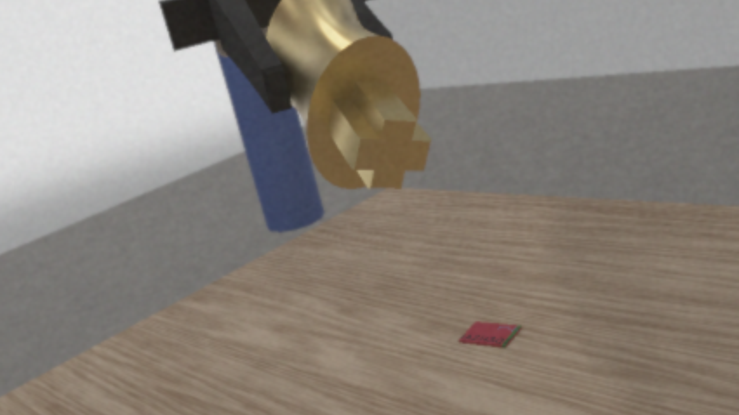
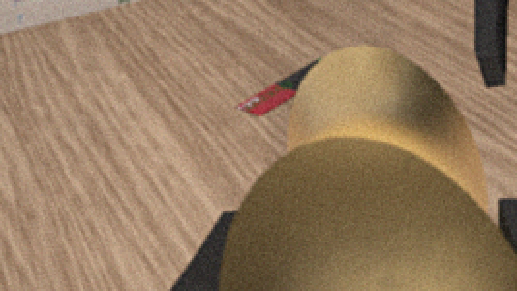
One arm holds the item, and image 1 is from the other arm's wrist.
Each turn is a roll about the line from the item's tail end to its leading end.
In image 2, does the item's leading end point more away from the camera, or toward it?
away
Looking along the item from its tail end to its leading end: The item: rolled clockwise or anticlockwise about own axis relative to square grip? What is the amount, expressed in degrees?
anticlockwise, 20 degrees
